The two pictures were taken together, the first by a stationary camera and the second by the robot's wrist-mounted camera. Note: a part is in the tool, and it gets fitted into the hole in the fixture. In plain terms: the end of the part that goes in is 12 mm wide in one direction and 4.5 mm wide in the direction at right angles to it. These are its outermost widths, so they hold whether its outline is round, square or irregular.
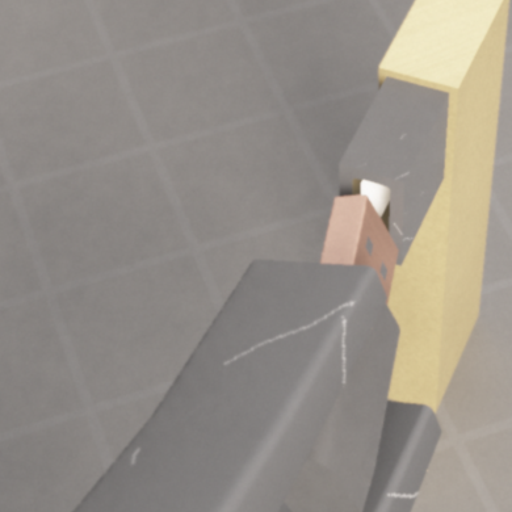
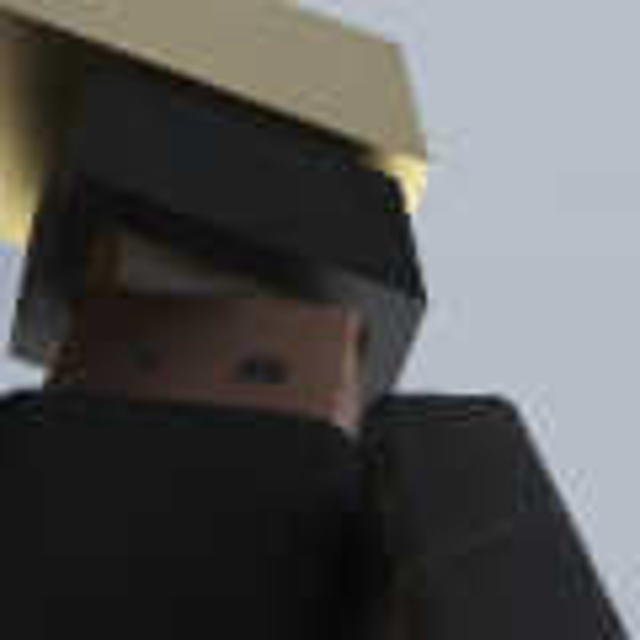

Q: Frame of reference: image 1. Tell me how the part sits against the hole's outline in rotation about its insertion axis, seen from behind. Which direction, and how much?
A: Counterclockwise, 19 degrees

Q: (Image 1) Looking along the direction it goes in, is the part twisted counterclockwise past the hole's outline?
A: Yes.

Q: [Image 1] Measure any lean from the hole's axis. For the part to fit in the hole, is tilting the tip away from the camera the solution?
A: Yes

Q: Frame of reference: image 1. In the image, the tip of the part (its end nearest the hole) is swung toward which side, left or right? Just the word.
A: left

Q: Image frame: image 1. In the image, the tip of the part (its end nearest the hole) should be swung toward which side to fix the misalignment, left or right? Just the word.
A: right
